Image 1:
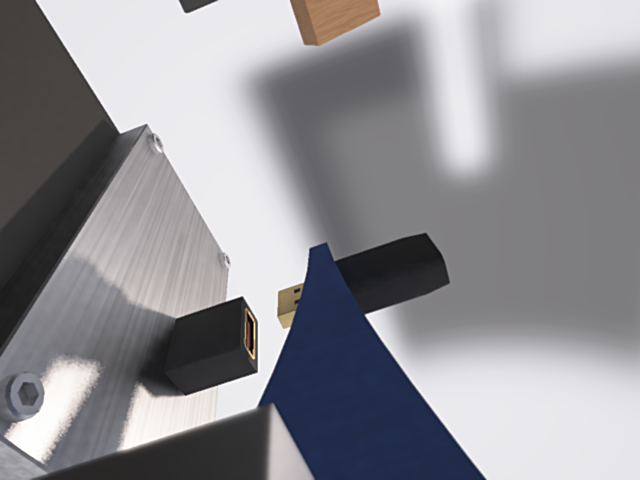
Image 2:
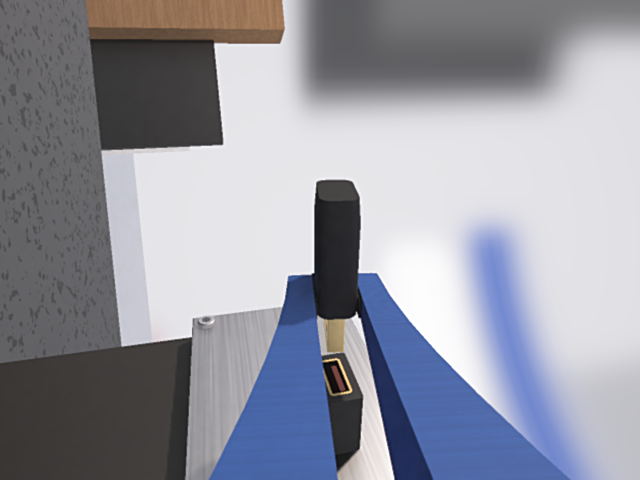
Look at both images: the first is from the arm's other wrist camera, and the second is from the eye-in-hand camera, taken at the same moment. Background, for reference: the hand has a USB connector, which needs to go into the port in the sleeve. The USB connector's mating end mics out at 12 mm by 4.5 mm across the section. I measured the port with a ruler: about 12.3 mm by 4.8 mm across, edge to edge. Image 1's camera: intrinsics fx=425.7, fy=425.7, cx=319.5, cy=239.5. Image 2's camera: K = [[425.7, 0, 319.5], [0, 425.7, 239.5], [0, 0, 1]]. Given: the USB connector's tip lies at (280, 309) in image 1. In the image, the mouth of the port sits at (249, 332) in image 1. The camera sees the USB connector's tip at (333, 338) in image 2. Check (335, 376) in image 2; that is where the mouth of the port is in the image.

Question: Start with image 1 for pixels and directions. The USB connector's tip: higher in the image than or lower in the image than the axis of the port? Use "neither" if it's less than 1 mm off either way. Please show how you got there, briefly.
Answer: Leading end at (280, 309), port at (249, 332)
Gap along the axis ≈ 8.1 mm
Pushed straight in, it lands at (251, 319)
Its miss has a component of 12.4 px toward the top of the picture
Scale that way ≈ 3.92 px/mm
Offset = 12.4 / 3.92 = 3.2 mm
Final answer: Higher
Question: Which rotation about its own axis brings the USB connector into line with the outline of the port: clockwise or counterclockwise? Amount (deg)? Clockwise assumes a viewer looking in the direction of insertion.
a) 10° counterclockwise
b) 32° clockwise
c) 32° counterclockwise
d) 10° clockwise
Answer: a
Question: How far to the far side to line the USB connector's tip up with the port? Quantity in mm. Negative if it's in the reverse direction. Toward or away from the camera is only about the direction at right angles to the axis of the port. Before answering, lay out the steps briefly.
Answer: Image 1: leading end at (280, 309), port at (249, 332)
Image 2: leading end at (333, 338), port at (335, 376)
Let g be the gap along the axis, d the offset away from image 1's camera, and s the offset downward in image 1
s ≈ -3.2 mm
In image 1 it looks 9.1 mm out along the axis: 0.96 g + 0.3 d = 9.1
In image 2 it looks -0.7 mm across the axis (right is positive): 0.44 d + 0.9 s = -0.7
Solving: g = 7.9 mm, d = 5.0 mm
Final answer: -5.0
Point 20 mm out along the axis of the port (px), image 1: (324, 308)
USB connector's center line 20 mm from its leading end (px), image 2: (334, 274)
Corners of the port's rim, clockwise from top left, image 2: (321, 362), (337, 359), (350, 391), (332, 394)
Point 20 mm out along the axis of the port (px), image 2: (336, 314)
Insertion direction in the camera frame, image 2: [-0.01, 0.91, 0.42]
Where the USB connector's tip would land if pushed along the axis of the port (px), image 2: (332, 361)
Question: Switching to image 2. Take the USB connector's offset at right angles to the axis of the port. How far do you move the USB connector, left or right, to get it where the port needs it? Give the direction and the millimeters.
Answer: 0.7 mm right
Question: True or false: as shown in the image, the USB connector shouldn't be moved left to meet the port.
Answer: True
